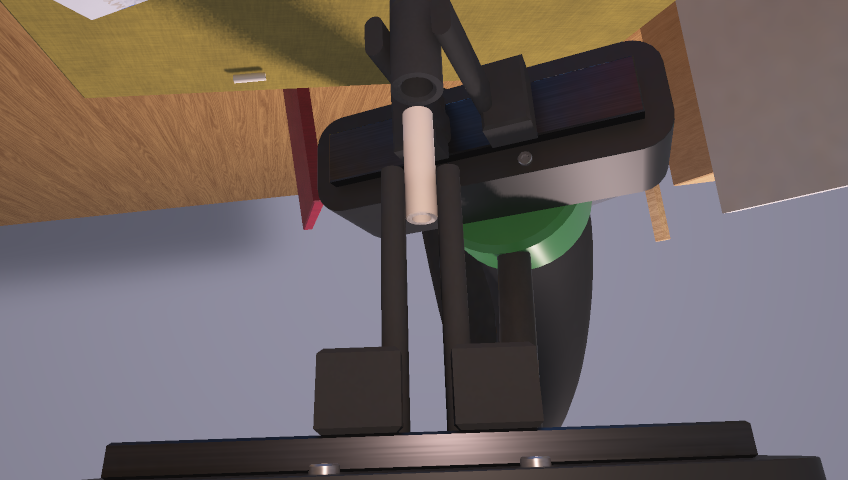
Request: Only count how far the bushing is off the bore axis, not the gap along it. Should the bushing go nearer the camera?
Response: No
